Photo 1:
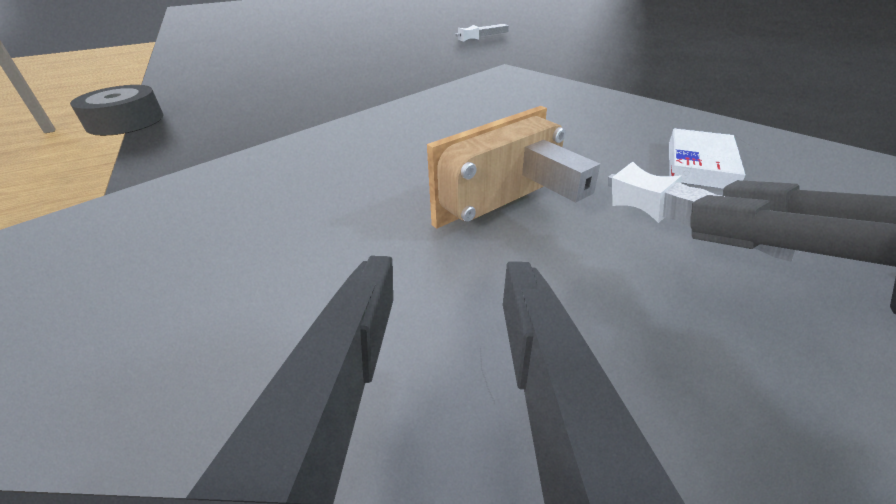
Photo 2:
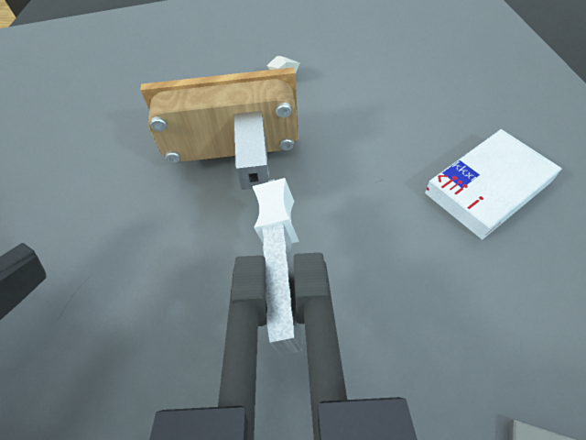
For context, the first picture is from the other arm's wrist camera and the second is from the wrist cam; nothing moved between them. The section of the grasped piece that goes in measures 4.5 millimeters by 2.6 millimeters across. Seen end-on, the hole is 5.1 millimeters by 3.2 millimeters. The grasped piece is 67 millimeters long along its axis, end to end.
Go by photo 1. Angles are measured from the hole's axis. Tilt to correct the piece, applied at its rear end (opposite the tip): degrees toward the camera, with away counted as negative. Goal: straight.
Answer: -4°
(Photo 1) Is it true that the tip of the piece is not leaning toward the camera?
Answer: Yes
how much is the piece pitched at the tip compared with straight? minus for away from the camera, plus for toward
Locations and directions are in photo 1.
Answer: -4°
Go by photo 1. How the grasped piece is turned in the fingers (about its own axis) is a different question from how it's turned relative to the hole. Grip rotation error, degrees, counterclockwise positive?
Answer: +14°
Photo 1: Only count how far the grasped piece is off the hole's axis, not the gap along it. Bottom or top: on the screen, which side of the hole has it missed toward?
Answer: top
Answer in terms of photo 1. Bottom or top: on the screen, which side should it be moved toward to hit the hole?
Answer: bottom
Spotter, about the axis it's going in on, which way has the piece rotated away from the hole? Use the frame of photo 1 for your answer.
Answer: Counterclockwise
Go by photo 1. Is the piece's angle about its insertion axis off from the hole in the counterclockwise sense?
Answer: Yes.
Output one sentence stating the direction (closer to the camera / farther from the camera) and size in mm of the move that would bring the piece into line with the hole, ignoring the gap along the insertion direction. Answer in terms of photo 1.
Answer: Move it 5.9 mm closer to the camera.
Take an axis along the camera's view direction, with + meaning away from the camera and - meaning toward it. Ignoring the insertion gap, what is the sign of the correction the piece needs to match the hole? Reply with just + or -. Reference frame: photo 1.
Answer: -
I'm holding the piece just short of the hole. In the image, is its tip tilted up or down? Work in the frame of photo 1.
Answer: Down
